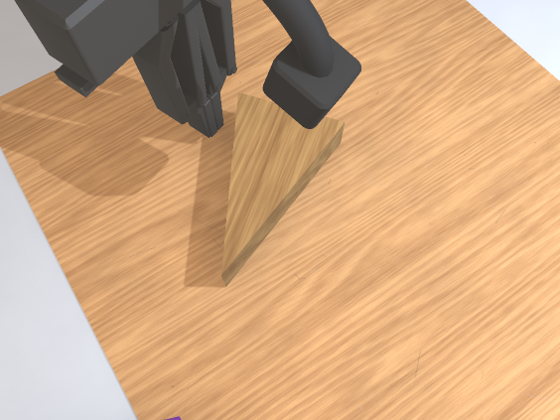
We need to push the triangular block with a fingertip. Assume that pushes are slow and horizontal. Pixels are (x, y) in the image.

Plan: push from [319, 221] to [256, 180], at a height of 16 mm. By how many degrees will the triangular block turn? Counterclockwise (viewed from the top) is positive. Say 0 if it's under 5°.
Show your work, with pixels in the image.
In the image, it goes mostly left.
The center of mass is at [270, 167].
The push's line passes below the center of mass.
Pushing left, below the center of mass, turns it clockwise.
Answer: -22
